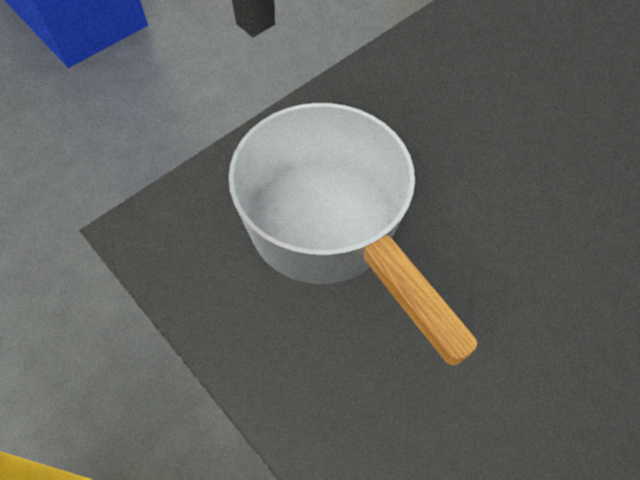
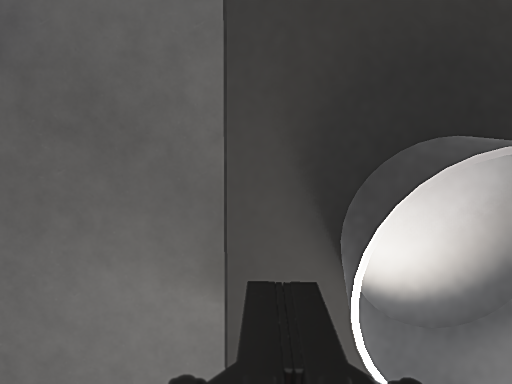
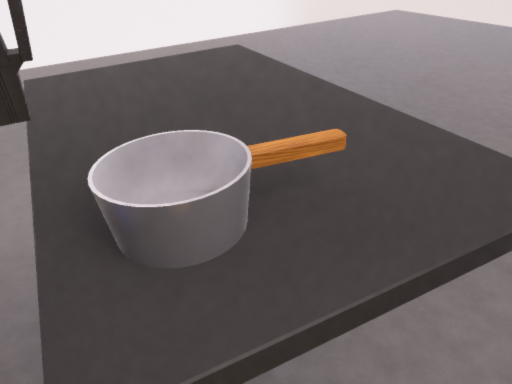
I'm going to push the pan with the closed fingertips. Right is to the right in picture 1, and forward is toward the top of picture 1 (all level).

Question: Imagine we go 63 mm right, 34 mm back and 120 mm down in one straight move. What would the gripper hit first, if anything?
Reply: The pan
